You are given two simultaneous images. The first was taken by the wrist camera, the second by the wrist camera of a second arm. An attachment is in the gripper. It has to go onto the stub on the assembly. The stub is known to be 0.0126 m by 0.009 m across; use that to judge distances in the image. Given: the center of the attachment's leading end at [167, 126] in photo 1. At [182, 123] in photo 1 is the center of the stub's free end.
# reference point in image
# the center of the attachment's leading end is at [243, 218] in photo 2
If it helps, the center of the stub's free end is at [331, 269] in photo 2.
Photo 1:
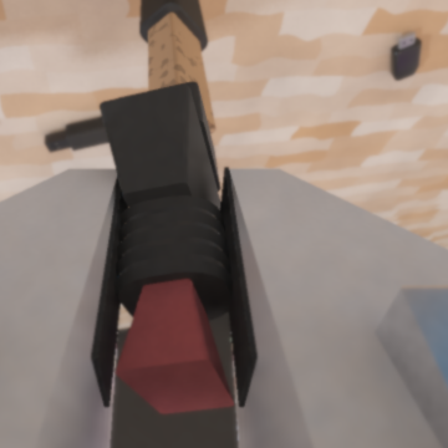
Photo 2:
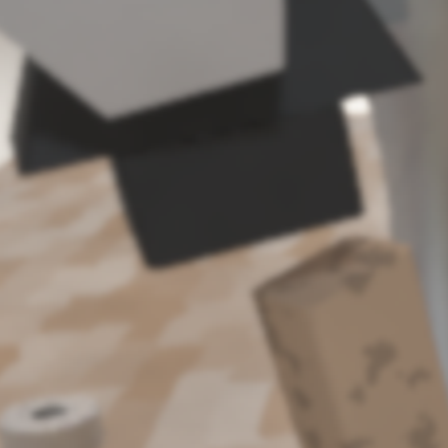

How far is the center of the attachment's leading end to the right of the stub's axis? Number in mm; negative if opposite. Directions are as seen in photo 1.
-2.8
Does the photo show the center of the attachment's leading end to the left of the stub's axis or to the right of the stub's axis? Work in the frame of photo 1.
Left
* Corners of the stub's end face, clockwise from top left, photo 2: [245, 292], [350, 233], [415, 246], [310, 309]
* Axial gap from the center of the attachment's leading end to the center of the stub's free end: 7.6 mm
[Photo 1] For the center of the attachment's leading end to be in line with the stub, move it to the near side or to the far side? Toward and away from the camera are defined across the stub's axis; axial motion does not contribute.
Far side
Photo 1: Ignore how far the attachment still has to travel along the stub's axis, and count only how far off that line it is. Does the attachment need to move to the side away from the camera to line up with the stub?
Yes
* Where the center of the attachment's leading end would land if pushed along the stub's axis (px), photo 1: [166, 101]
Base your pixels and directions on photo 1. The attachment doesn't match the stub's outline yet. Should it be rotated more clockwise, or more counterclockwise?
It should be rotated more counterclockwise.
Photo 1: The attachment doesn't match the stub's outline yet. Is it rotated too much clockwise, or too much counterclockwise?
It's rotated too much clockwise.
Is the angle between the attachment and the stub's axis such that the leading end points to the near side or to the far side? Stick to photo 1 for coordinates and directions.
Near side
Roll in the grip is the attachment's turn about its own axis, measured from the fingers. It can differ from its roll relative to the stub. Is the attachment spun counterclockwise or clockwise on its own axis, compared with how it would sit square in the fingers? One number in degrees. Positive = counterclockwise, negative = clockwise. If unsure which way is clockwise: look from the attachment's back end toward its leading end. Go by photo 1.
14
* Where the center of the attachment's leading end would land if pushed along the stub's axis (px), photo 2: [268, 298]
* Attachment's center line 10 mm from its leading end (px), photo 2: [216, 104]
